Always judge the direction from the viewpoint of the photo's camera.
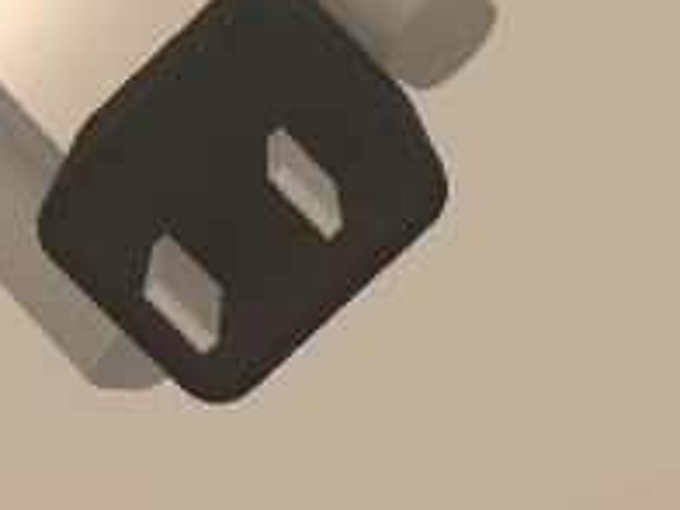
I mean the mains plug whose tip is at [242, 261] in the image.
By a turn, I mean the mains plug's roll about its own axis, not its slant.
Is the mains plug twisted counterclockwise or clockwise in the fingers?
clockwise
